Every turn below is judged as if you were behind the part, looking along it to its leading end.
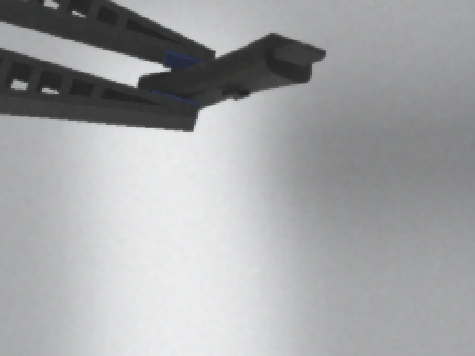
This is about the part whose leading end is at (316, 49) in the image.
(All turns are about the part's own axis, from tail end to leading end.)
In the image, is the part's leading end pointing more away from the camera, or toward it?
toward
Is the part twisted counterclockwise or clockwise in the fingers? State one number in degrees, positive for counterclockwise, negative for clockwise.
-19
